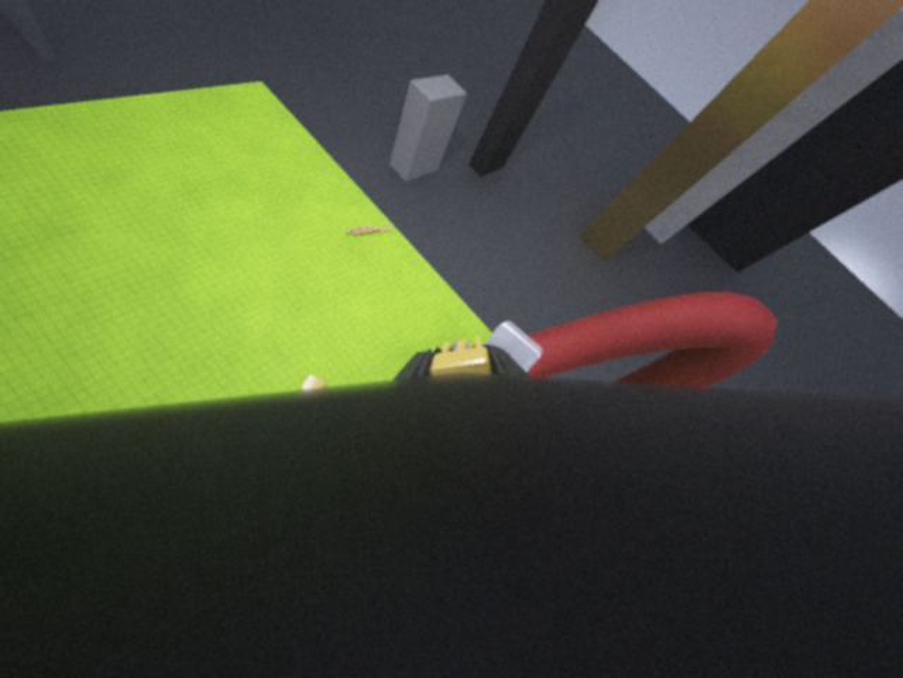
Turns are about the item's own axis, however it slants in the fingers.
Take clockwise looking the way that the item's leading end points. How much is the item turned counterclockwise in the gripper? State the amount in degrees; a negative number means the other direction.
8
